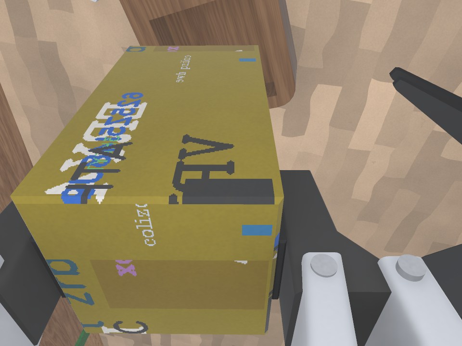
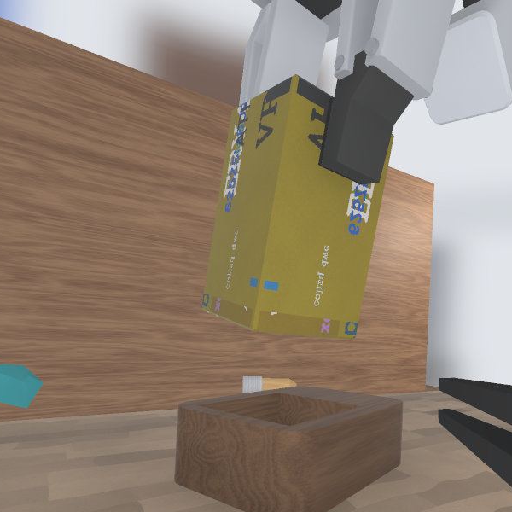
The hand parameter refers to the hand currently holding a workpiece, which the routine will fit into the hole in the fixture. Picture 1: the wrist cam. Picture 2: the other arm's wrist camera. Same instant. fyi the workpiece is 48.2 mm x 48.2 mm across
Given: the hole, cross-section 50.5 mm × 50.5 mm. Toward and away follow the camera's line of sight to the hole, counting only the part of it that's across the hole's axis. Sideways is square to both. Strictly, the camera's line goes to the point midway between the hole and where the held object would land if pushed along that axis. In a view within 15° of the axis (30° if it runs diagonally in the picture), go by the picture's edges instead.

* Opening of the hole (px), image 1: (215, 59)
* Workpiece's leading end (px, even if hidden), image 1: (198, 103)
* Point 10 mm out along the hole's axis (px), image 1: (210, 67)
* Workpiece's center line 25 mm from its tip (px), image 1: (192, 134)
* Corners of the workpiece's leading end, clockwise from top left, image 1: (133, 47), (255, 47), (251, 148), (151, 148)
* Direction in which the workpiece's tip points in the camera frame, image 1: [0.01, -0.61, 0.79]
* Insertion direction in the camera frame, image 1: [0.18, -0.63, 0.75]
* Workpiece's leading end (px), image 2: (276, 324)
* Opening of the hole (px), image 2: (283, 405)
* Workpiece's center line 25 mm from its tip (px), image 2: (286, 267)
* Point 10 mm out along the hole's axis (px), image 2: (284, 383)
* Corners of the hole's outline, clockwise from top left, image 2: (196, 405), (278, 392), (361, 406), (289, 426)
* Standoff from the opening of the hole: 35.2 mm
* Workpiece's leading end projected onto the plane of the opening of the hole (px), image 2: (272, 406)
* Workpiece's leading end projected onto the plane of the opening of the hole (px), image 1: (215, 69)

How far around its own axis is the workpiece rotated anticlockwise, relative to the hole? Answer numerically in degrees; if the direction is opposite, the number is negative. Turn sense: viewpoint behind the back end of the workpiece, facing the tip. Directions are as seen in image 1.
-17

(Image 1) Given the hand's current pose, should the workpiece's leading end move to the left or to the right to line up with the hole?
Left

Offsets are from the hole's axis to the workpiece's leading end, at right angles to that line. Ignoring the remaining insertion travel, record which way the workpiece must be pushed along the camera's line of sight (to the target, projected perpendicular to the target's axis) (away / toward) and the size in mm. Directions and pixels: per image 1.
Toward, 4.4 mm

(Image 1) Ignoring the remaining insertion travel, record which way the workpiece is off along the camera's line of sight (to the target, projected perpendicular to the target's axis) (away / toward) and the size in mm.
Away, 4.4 mm

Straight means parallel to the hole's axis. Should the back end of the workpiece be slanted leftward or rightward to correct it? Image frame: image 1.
It should be slanted leftward.

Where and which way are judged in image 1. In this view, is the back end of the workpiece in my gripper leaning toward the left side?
No

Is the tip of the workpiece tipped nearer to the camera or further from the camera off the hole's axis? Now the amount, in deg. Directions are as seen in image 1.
7 degrees further

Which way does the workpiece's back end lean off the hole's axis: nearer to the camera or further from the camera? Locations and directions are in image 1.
Nearer

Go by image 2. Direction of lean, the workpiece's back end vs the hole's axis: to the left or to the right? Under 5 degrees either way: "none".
Right

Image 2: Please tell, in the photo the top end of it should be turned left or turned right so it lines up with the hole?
left
